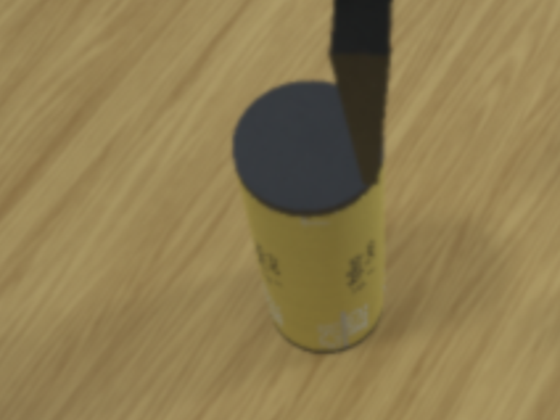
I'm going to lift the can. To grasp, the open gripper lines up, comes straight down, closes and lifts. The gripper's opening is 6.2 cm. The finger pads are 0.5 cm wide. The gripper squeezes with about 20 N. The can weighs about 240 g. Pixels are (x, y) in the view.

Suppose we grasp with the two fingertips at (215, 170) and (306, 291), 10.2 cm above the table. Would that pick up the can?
No
